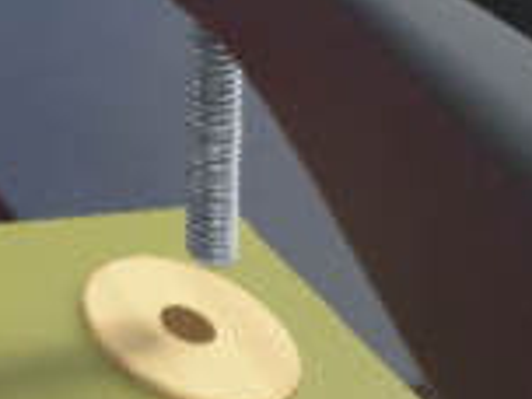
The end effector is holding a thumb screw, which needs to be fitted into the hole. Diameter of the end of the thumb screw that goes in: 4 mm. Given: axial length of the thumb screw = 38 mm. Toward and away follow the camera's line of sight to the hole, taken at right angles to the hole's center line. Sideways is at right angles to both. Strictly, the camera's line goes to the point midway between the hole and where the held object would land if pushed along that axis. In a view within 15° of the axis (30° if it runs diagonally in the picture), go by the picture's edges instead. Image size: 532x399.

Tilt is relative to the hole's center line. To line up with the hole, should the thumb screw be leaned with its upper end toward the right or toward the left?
Its upper end should be leaned toward the right.
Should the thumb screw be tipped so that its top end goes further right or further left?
right
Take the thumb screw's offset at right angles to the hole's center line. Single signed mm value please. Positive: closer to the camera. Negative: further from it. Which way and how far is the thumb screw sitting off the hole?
-1.3
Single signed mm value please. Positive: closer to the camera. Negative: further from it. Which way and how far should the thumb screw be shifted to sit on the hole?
1.3
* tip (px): (210, 253)
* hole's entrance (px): (187, 324)
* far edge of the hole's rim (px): (190, 307)
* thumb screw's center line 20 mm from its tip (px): (214, 58)
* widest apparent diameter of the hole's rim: 62 px
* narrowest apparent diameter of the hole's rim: 33 px
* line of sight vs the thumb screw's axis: 50°
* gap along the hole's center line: 7.2 mm
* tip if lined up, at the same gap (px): (198, 258)
